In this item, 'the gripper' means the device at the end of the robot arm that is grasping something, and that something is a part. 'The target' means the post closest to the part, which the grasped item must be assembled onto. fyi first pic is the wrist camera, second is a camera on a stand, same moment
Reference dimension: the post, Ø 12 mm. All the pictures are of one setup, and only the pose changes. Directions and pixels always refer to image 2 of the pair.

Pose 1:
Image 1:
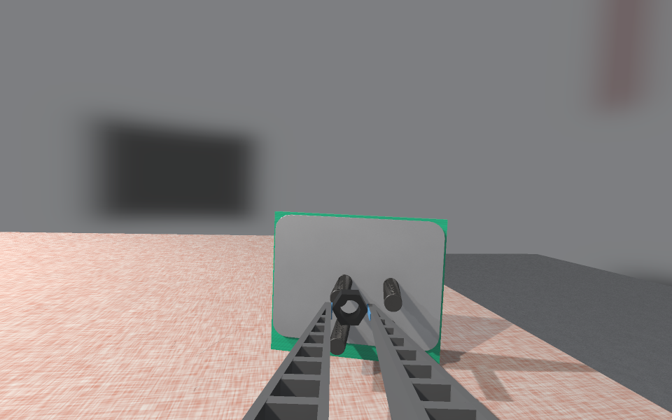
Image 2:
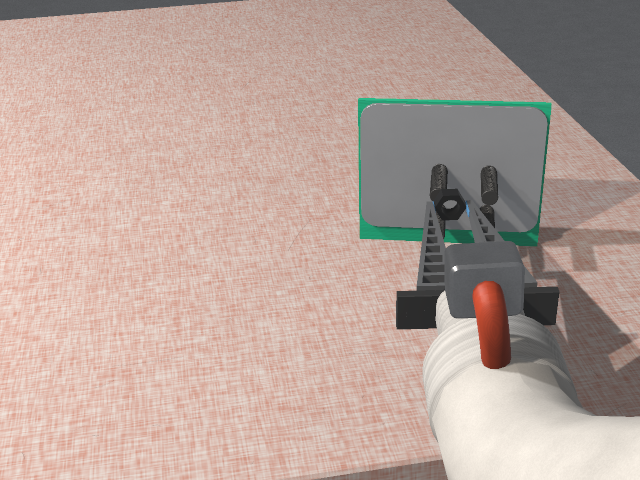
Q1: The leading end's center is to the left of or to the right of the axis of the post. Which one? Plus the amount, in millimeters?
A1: right, 7.6 mm

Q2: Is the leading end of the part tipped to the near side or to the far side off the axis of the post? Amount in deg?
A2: 0°

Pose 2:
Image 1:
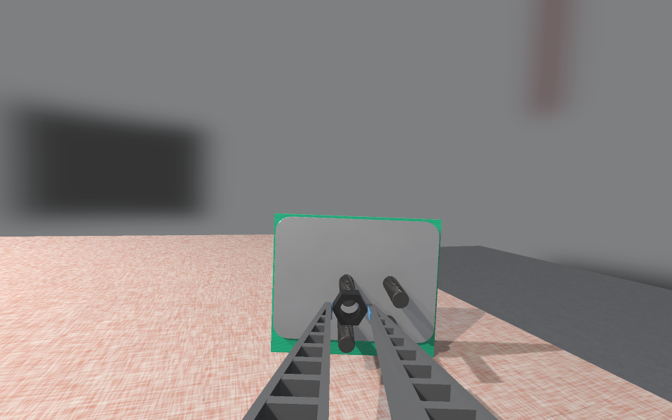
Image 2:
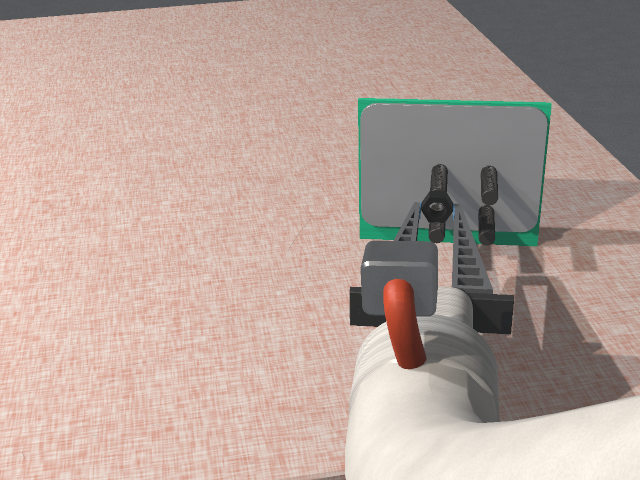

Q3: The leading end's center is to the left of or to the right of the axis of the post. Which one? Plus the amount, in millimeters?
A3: 0.0 mm

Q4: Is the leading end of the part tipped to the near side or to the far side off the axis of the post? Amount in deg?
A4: 0°

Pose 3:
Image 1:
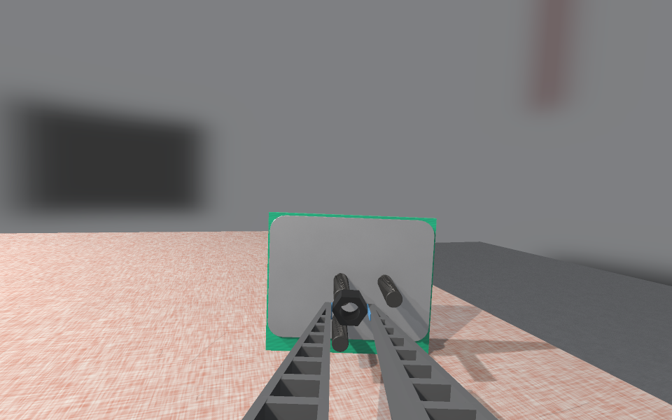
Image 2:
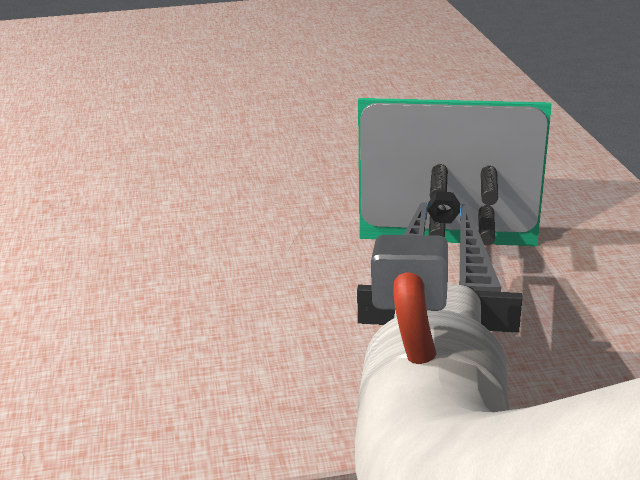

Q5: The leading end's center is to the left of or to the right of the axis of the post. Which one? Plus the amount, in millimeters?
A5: right, 4.7 mm

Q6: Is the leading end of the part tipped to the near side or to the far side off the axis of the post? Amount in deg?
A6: near side, 8°

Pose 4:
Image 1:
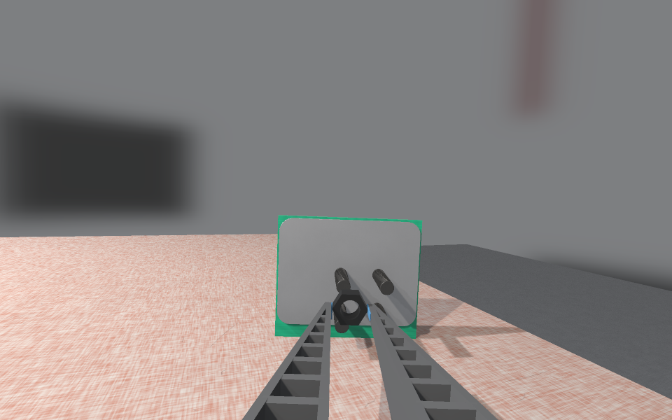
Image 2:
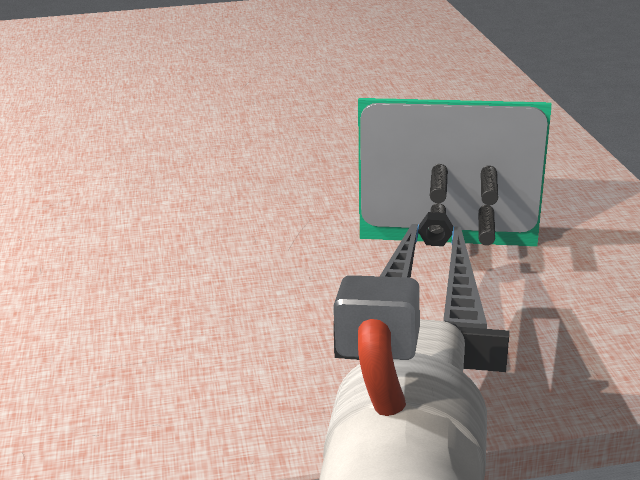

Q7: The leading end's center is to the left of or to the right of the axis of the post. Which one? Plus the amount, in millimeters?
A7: right, 0.2 mm

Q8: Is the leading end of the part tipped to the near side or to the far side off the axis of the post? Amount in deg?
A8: 0°
